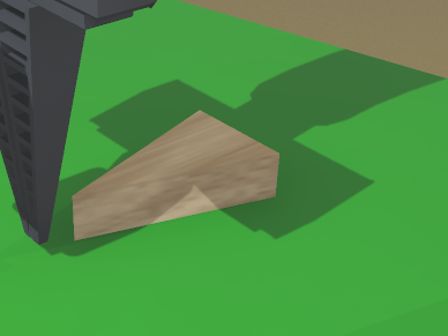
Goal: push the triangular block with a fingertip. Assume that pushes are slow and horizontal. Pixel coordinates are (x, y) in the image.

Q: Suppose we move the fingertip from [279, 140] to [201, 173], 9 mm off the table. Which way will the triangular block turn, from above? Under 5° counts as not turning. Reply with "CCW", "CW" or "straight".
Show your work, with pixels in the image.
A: In the image, it goes mostly left.
The center of mass is at [186, 172]. Projected to the push's height, it's at [185, 179].
The push's line passes through the center of mass.
Pushing left, through the center of mass, slides it with almost no turn.
Answer: straight
